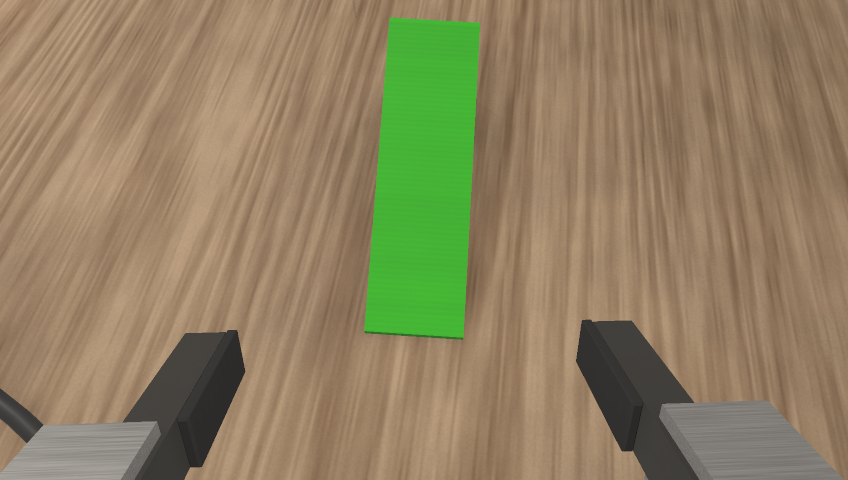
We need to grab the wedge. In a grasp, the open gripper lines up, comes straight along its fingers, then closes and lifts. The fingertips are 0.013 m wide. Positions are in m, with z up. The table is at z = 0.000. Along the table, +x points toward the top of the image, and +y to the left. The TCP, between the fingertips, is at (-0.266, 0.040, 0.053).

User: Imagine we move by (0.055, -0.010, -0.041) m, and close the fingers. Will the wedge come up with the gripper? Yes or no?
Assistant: Yes

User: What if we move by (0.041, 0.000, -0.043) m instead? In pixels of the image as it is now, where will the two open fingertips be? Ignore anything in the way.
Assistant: (298, 265) and (527, 260)
